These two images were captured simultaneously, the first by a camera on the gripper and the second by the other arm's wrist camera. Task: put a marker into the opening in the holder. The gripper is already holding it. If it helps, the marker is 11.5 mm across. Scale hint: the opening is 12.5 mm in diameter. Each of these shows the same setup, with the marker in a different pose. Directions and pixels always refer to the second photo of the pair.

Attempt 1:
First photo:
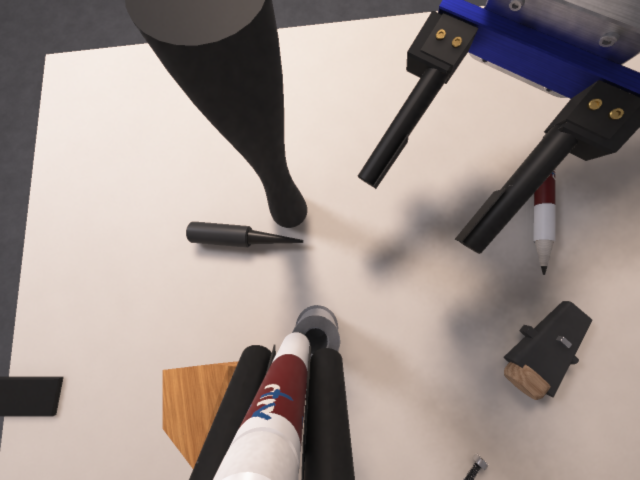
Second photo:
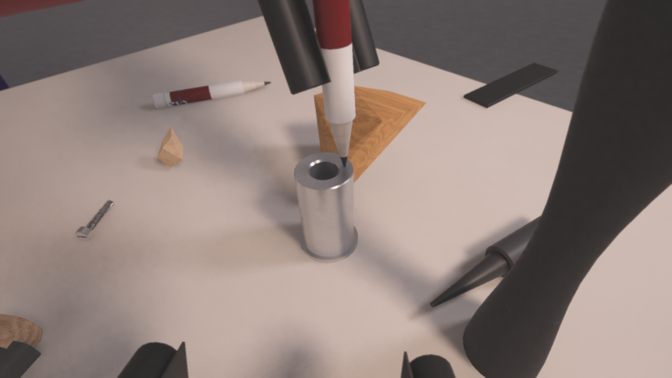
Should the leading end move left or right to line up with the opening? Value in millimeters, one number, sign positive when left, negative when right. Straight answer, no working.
9
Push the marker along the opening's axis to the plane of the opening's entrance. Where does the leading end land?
(344, 166)

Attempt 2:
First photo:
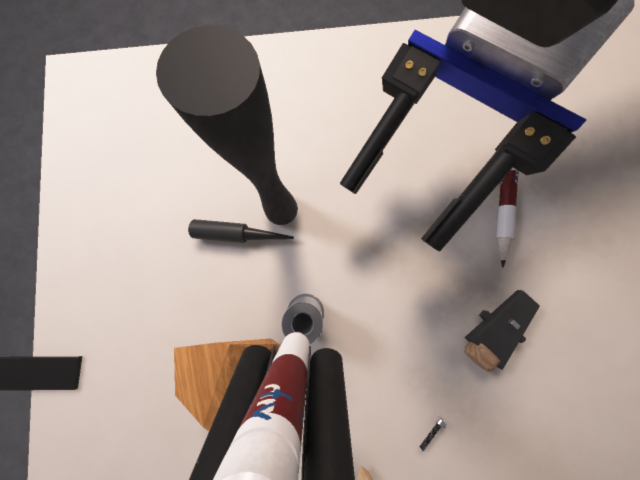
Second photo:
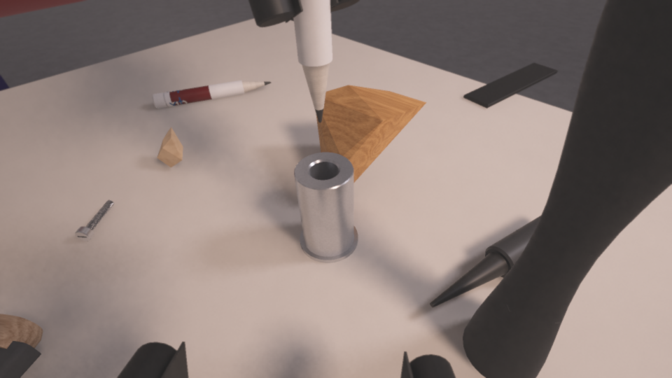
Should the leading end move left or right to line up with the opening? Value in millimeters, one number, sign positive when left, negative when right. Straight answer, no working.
0
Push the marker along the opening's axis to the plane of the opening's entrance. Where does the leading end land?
(323, 169)

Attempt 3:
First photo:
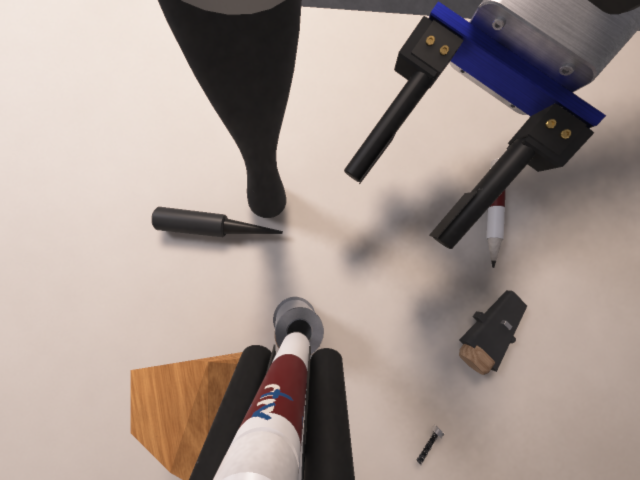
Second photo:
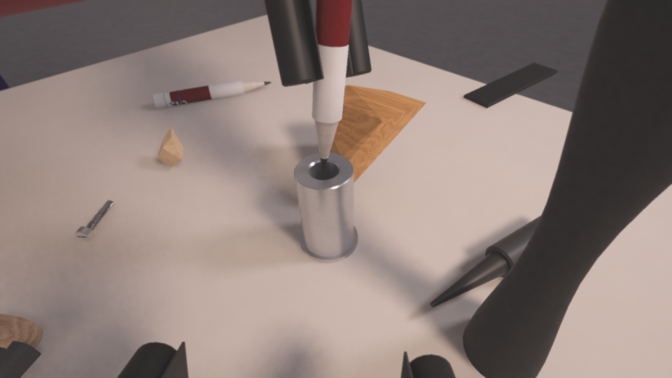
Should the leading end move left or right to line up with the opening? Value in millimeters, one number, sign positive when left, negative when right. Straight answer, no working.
0
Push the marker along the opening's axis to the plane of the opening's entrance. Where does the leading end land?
(323, 169)

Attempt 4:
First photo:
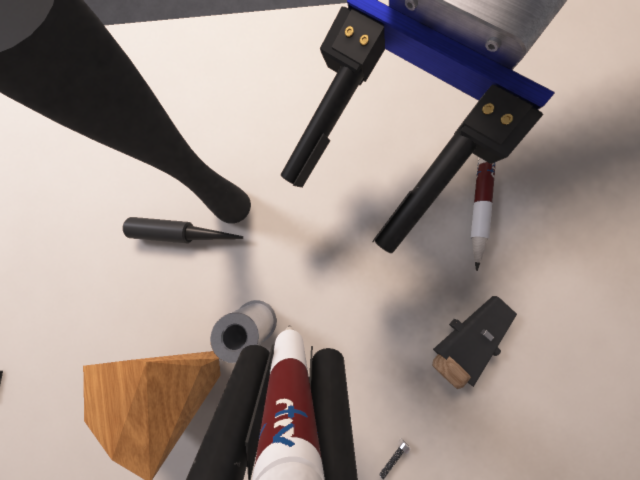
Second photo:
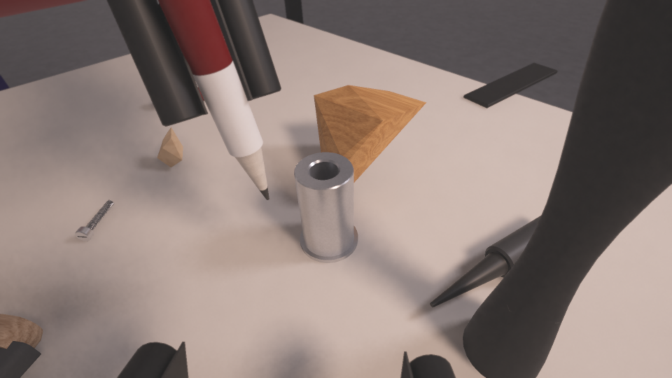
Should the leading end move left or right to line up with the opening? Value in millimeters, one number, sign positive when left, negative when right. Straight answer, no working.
-23
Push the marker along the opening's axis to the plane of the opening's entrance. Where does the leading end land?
(269, 207)

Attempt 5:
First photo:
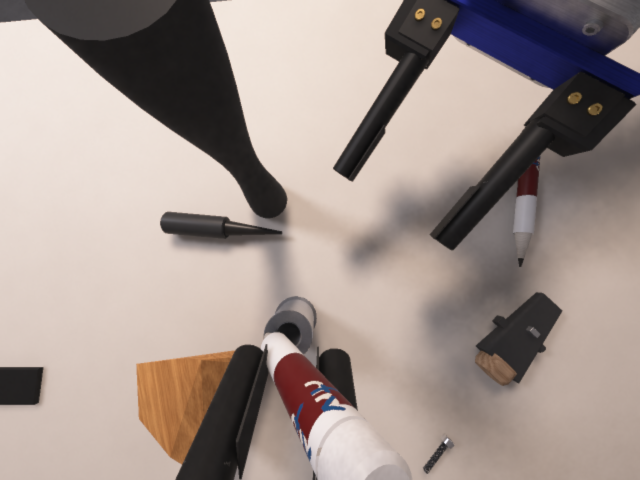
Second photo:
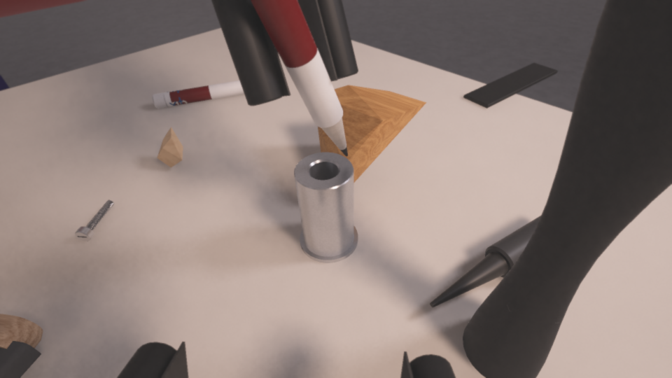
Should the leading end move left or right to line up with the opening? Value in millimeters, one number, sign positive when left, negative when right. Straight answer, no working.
10
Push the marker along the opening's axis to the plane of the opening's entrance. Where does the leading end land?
(346, 162)
